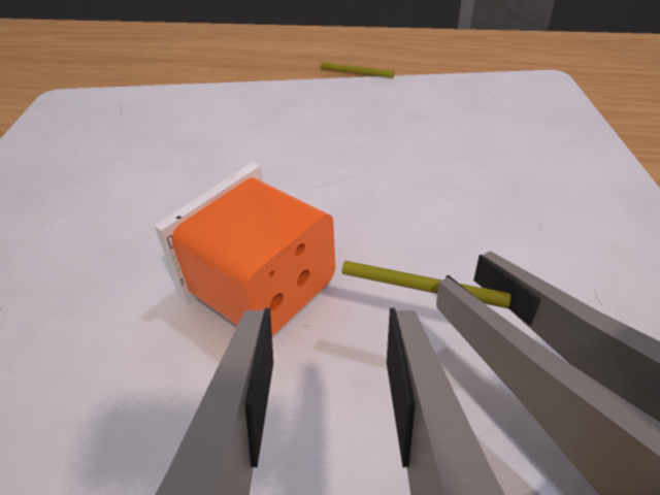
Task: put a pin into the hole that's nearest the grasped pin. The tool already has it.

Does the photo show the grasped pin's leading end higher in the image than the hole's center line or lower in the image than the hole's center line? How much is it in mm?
Higher, 2.7 mm

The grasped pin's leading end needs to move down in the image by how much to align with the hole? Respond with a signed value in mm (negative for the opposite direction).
2.7

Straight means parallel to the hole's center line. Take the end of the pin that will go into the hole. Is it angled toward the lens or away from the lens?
Toward the lens

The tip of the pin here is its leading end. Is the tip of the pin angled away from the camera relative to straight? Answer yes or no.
no

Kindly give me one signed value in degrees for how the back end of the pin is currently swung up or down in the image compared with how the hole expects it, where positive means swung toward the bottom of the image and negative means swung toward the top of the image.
-17°

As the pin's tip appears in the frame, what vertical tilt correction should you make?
Tip tilted up
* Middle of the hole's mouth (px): (300,249)
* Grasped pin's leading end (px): (343,267)
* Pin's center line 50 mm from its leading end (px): (451,289)
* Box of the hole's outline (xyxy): [295, 243, 305, 256]
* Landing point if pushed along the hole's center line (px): (302,244)
